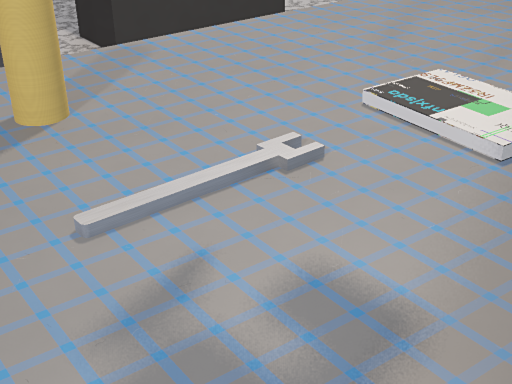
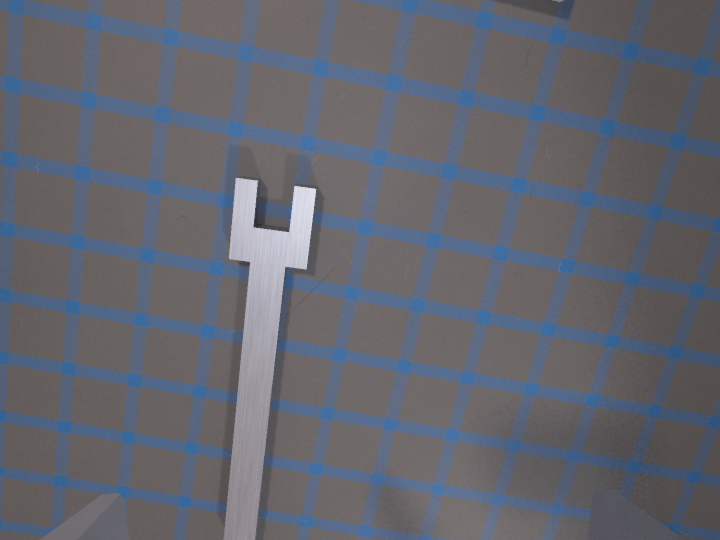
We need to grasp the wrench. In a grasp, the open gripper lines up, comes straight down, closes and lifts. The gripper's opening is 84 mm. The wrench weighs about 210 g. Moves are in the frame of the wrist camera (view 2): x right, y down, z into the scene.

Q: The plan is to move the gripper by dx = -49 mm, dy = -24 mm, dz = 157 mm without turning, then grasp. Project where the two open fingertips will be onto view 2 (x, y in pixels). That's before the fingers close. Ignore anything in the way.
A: (154, 317) and (342, 316)

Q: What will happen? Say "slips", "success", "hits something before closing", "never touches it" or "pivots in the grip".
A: success
